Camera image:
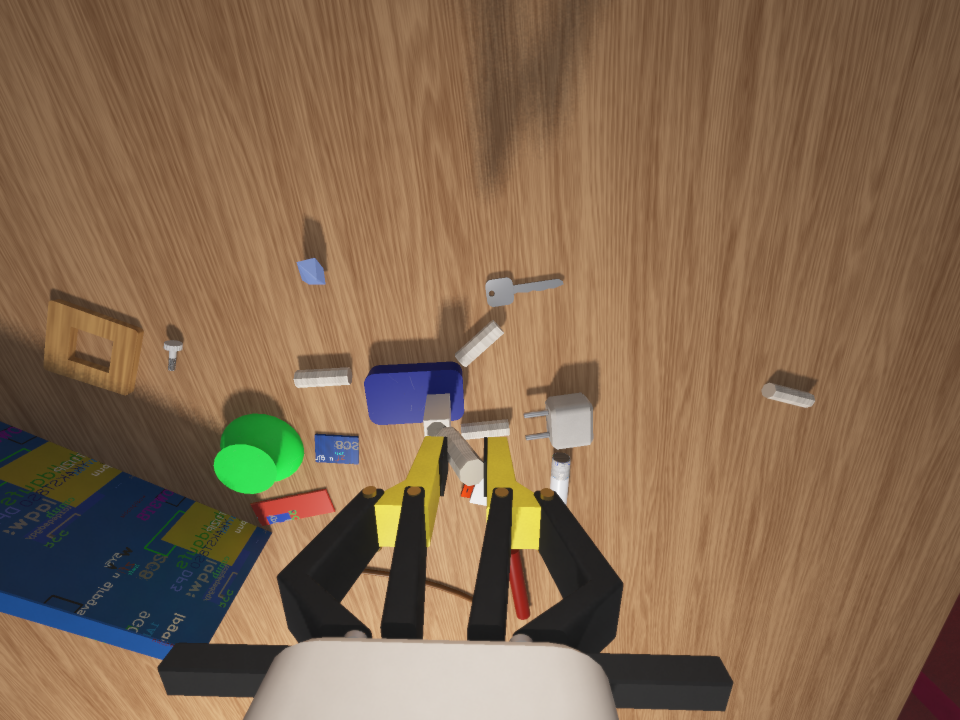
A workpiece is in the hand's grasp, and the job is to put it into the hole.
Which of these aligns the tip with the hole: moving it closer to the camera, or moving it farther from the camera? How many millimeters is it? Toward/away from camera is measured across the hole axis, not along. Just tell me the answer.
20.4 mm farther
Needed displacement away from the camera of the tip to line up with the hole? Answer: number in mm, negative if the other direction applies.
20.4
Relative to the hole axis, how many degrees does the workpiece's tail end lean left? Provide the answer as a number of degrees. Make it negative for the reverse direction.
-17
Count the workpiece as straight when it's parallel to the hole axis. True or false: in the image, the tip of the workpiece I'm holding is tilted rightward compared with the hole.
False
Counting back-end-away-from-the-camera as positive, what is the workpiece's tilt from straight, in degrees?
-9 degrees
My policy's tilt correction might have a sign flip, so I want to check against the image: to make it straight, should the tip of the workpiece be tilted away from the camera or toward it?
The tip should be tilted toward the camera.
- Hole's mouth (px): x=437, y=431
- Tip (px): x=447, y=437
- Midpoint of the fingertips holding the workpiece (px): x=466, y=453
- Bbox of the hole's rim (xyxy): [427, 422, 447, 439]
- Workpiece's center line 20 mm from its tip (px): x=461, y=455
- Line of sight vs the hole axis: 32 degrees
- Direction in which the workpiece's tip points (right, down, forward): [-0.37, -0.21, 0.91]
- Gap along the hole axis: 38.8 mm
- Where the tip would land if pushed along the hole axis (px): x=448, y=401
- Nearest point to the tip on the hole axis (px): x=434, y=471
